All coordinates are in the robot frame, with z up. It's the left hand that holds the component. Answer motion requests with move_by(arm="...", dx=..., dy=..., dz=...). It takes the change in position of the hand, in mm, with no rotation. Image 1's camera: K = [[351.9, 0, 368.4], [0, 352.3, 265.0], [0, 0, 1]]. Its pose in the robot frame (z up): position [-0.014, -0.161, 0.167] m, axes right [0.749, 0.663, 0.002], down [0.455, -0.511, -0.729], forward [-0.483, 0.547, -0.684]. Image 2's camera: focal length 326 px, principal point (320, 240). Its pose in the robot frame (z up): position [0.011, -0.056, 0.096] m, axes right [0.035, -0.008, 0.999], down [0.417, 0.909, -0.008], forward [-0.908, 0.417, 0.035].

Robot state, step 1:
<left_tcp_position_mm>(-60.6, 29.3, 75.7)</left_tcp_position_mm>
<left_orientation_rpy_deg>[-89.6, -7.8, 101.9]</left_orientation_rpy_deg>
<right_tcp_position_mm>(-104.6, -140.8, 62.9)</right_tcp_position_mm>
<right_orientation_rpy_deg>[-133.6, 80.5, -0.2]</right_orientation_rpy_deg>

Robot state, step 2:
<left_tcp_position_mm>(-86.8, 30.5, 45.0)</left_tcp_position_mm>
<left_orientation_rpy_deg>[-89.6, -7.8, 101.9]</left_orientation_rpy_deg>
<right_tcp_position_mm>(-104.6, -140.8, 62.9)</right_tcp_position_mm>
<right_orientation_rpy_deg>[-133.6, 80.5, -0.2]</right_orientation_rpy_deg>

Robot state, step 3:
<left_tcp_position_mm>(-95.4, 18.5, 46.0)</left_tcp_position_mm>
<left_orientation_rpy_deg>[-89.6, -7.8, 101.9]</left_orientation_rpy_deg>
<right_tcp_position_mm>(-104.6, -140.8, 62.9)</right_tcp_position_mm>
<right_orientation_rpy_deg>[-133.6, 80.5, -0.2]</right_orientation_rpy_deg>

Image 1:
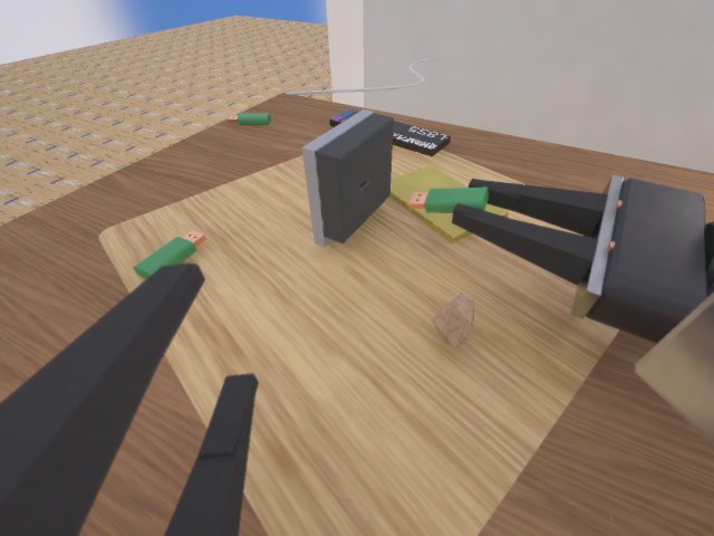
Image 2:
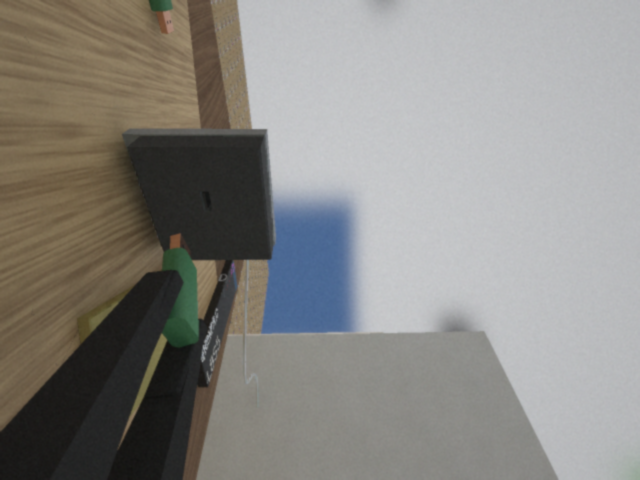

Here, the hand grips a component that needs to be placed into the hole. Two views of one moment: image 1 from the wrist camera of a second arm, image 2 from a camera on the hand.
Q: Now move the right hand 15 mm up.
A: move_by(arm="right", dx=0.0, dy=0.0, dz=15.0)
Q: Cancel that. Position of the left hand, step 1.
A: (-60.6, 29.3, 75.7)
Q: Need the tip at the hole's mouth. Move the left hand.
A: move_by(arm="left", dx=-32.8, dy=-9.5, dz=3.6)
